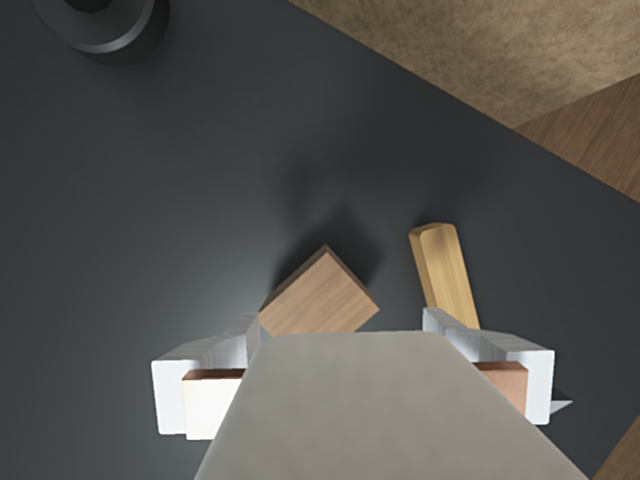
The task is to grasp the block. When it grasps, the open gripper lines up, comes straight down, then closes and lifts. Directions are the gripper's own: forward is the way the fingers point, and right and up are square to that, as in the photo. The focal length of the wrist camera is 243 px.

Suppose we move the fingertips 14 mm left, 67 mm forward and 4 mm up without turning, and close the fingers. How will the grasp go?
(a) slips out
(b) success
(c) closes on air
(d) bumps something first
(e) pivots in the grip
b

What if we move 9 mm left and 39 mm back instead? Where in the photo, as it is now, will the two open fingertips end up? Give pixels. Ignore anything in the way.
(214, 378) and (442, 372)

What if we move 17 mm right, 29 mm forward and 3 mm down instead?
(294, 313) and (429, 309)

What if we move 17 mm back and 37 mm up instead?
(246, 274) and (440, 268)

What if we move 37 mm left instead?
(195, 332) and (358, 328)

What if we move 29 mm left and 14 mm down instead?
(210, 355) and (371, 351)

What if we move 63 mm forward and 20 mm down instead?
(279, 317) and (390, 314)

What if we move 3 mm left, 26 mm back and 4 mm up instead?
(237, 351) and (440, 346)
